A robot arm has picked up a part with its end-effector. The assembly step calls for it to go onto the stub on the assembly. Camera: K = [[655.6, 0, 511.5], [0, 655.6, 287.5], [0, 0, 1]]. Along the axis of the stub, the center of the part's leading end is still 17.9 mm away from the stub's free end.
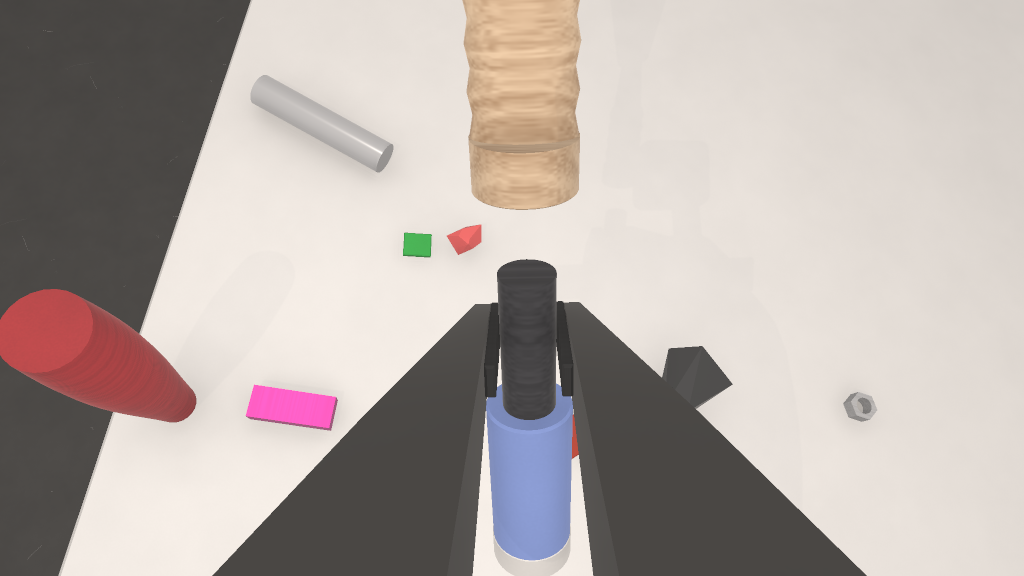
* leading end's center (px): [525, 189]
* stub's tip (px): [526, 273]
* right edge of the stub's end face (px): [556, 272]
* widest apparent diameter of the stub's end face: 60 px
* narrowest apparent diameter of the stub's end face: 28 px
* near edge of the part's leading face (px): [525, 210]
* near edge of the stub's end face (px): [527, 287]
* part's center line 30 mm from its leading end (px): [521, 18]
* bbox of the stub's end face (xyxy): [497, 259, 556, 287]
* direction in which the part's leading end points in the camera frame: [0.03, 0.87, 0.50]
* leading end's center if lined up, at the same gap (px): [525, 189]
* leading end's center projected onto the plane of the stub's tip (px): [526, 273]
